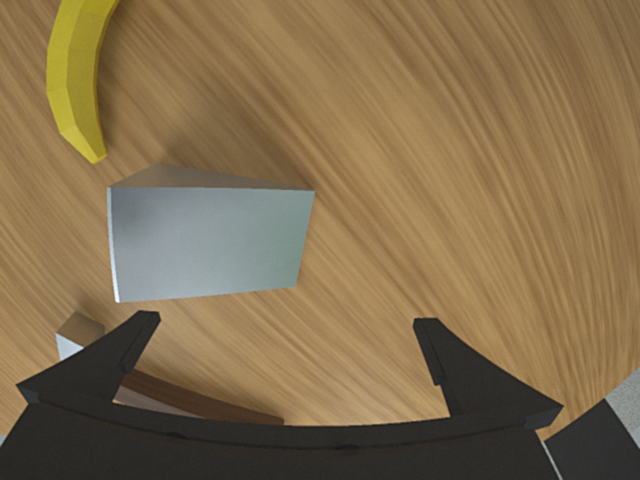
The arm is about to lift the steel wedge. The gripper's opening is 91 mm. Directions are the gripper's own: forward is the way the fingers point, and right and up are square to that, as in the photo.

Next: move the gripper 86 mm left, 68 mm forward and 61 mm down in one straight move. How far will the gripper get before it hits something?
All the way
